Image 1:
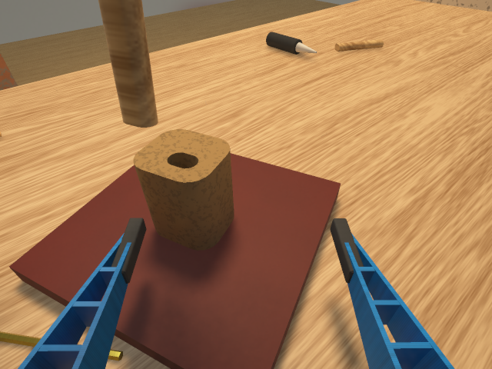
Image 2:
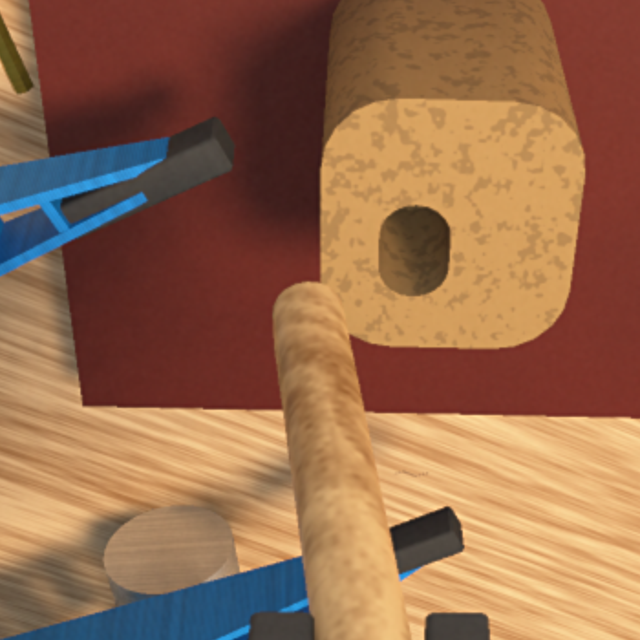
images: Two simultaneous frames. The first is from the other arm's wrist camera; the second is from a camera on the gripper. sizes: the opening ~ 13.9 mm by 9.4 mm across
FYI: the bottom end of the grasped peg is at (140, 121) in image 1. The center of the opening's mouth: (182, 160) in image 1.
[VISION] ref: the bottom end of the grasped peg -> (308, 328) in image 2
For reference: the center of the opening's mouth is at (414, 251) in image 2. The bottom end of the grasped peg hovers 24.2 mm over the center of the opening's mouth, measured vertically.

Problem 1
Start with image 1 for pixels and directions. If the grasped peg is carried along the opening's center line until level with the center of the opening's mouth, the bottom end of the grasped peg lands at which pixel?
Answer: (155, 175)

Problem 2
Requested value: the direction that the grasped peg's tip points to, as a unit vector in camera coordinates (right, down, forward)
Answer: [-0.04, 0.82, 0.57]

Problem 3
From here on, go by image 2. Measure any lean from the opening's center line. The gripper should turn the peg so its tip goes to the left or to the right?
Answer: So the tip goes to the right.

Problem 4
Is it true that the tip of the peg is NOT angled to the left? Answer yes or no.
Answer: no

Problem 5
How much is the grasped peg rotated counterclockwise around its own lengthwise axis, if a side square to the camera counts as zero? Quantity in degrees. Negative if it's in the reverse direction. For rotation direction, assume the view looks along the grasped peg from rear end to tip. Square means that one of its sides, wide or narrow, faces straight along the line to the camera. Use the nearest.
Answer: -7

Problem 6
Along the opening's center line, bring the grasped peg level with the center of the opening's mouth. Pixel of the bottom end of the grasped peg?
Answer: (315, 224)

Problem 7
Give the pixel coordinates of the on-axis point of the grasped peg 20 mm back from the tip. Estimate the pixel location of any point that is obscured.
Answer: (326, 433)

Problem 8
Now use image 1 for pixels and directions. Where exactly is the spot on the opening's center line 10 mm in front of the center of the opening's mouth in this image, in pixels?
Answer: (178, 140)

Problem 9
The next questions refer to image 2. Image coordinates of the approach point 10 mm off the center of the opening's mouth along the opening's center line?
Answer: (416, 292)

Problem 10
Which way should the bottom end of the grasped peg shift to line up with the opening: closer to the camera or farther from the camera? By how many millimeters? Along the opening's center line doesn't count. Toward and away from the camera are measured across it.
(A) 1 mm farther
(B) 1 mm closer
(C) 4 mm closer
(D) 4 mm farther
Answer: D

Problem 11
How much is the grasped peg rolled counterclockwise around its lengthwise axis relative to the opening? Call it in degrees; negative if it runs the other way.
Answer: 1

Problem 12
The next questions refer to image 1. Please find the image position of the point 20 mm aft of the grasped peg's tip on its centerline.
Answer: (130, 59)

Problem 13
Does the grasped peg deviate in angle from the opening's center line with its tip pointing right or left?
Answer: Left

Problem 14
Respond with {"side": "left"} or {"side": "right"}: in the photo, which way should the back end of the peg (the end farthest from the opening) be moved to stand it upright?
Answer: {"side": "left"}
